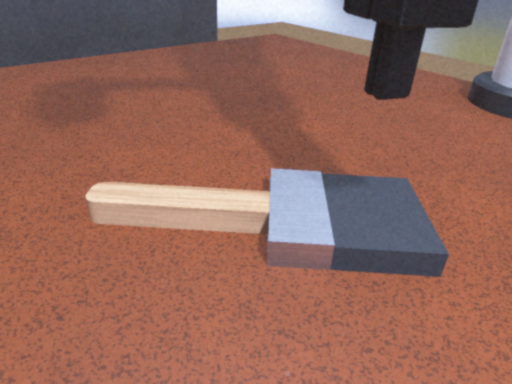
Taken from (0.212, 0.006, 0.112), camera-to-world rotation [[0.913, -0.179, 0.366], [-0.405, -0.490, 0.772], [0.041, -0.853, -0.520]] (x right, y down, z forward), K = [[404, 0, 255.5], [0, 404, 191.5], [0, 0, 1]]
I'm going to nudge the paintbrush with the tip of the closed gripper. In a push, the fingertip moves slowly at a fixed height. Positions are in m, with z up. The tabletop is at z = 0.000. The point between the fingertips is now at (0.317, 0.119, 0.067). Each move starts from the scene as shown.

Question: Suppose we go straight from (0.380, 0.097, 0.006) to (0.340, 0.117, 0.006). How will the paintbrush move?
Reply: It slides along with almost no turn.

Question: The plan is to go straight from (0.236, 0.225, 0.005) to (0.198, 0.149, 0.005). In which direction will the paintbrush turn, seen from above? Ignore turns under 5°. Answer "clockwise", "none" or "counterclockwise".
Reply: counterclockwise

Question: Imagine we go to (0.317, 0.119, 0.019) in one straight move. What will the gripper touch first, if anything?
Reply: Nothing

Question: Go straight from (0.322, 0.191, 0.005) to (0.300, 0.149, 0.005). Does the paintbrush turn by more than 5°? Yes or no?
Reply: No

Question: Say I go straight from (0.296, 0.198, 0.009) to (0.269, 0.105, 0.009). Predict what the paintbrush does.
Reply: It slides, and turns counterclockwise by about 40° (seen from above).

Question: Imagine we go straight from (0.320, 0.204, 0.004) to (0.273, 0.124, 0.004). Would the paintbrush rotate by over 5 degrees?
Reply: Yes

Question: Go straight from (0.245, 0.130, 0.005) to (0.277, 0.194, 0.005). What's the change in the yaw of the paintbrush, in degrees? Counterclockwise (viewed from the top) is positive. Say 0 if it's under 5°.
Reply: -39

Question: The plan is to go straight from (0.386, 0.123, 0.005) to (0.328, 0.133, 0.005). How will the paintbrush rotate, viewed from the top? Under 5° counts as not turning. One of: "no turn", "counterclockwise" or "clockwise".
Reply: no turn

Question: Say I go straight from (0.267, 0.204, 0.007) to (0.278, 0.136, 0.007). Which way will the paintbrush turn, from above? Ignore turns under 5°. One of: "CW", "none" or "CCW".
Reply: CCW

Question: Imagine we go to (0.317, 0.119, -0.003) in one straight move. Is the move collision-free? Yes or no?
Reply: No
